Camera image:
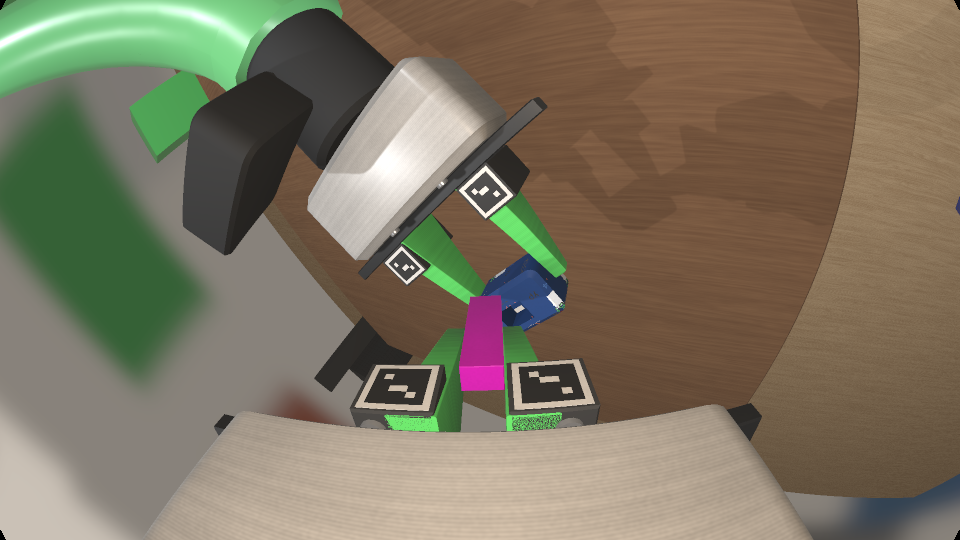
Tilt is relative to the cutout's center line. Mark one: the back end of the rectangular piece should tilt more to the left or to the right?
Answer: left
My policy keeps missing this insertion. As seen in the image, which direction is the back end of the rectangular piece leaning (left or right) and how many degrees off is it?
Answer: Right, 10.6 degrees
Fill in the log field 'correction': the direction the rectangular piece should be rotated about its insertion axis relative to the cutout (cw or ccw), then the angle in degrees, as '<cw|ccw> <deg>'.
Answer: ccw 39.2
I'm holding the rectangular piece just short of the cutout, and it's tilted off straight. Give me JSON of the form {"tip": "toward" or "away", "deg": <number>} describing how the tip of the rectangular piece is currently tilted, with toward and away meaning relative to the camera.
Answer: {"tip": "away", "deg": 16.6}
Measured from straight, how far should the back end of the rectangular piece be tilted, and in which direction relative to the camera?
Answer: 16.6°, away from the camera
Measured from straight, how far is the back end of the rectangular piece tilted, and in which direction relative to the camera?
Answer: 16.6°, toward the camera
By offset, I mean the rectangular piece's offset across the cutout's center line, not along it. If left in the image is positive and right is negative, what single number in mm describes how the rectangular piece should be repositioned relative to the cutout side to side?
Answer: -13.5 mm
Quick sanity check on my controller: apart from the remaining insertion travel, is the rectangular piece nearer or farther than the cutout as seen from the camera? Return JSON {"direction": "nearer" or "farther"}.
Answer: {"direction": "nearer"}
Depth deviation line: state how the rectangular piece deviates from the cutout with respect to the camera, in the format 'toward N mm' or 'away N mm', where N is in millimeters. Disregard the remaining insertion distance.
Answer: toward 7.7 mm
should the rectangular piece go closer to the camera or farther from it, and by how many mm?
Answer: farther from the camera, 7.7 mm
